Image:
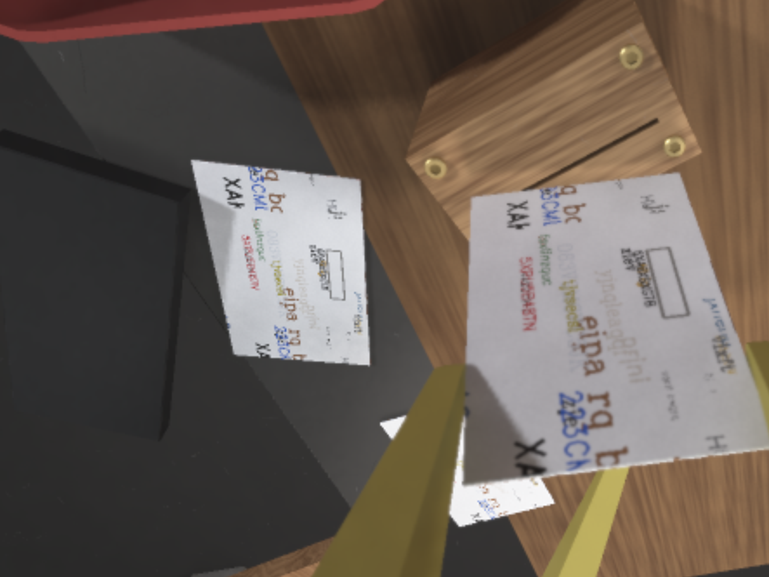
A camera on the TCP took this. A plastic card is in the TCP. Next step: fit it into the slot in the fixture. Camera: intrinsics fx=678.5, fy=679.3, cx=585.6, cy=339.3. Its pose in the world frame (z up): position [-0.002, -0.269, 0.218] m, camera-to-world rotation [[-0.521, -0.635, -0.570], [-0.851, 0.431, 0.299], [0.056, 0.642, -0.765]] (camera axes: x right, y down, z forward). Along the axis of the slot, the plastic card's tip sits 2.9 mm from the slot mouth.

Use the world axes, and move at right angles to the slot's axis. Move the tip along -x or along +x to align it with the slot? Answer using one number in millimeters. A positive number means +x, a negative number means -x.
4.1
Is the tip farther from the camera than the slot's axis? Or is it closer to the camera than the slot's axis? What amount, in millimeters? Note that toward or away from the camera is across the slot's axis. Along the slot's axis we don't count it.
Farther, 3.0 mm
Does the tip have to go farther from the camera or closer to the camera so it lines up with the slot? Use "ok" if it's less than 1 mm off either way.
Closer
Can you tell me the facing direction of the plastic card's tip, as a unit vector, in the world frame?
[0.11, -0.02, -0.99]
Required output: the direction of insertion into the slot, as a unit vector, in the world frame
[0.00, 0.00, -1.00]
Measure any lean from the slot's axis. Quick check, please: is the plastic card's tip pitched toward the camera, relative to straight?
Yes
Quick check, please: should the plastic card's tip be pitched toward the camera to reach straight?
No
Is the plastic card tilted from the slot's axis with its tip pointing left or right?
Left
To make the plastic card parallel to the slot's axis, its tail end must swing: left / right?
Left
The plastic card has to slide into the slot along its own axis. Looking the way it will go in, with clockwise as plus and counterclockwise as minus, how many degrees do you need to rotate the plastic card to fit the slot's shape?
-23.8°
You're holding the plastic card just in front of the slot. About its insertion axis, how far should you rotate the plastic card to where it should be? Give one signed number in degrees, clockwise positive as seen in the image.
-23.8°
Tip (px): (575, 185)
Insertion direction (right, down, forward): [-0.06, -0.64, 0.76]
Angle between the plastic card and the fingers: 11.7 deg
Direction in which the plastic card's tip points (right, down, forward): [-0.10, -0.71, 0.69]
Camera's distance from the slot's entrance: 18.1 cm
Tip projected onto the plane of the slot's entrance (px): (575, 180)
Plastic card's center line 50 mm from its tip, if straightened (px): (586, 302)
